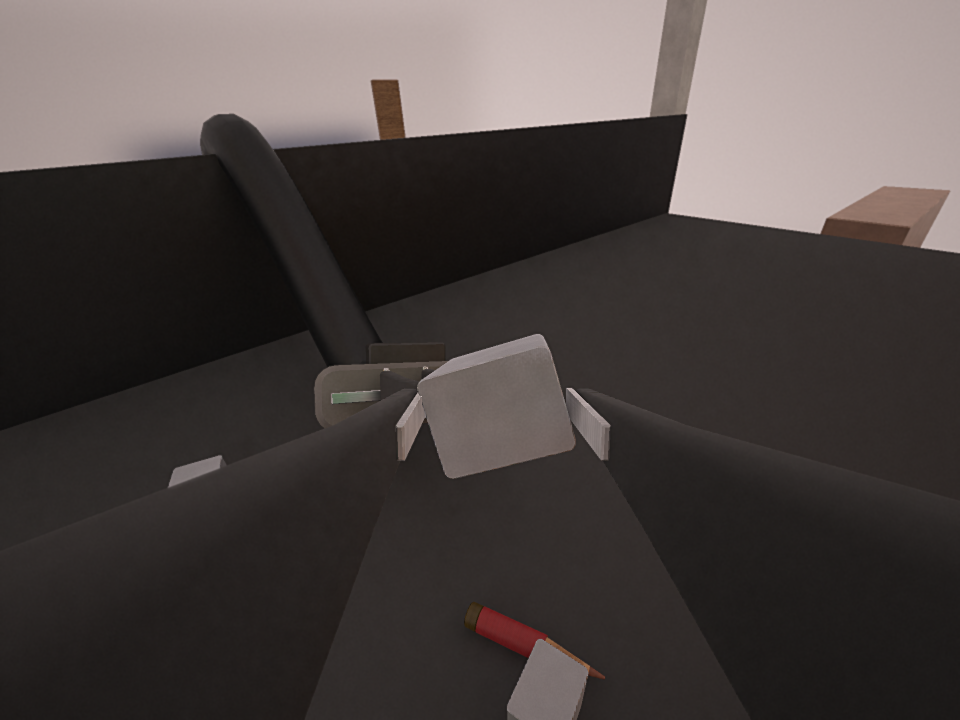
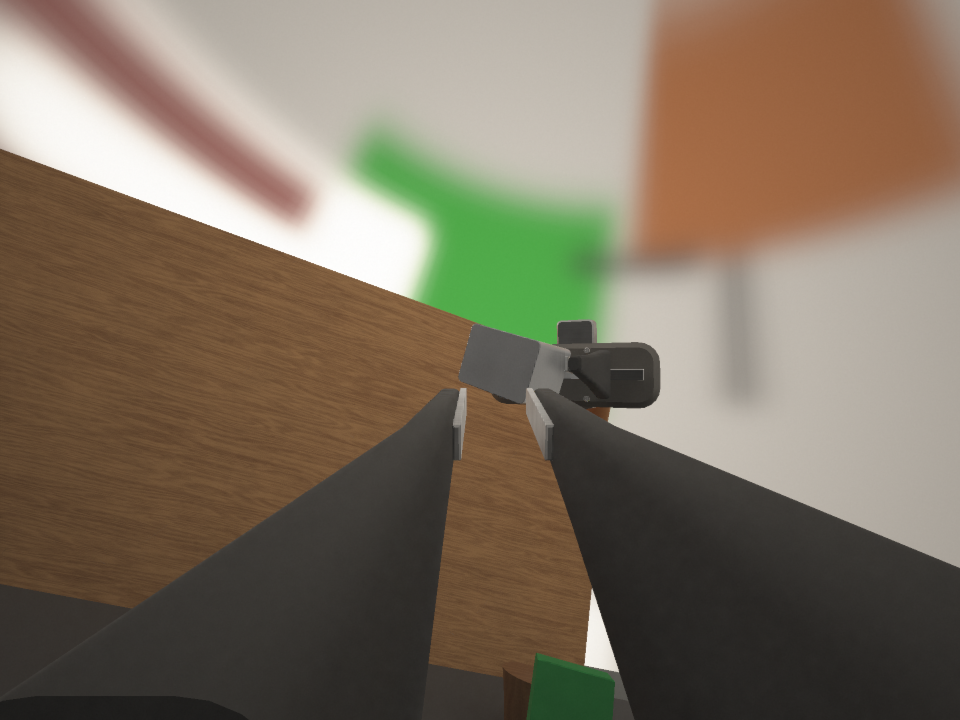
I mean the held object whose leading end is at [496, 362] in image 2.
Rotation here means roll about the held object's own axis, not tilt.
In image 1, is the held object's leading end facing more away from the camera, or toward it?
away
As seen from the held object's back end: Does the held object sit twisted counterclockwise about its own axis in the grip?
yes
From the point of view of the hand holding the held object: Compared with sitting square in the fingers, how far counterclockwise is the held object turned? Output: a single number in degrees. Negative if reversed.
+17
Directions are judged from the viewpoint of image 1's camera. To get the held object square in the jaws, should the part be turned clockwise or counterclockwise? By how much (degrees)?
clockwise, 17°
